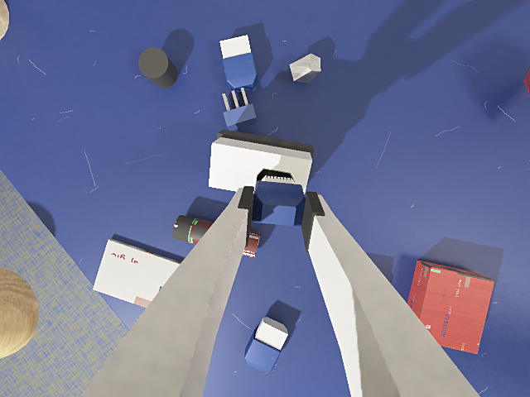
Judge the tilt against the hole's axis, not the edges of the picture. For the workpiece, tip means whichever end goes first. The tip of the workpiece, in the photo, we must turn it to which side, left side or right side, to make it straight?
right
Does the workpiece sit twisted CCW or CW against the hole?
It sits twisted 4° CCW.
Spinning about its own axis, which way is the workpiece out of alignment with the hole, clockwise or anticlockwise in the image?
It's out anticlockwise.
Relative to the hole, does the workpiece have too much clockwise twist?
No.
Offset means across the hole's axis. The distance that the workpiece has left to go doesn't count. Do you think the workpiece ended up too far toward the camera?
No
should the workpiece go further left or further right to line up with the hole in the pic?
further left
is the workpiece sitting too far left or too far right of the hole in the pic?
too far right
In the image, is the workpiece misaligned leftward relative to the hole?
No
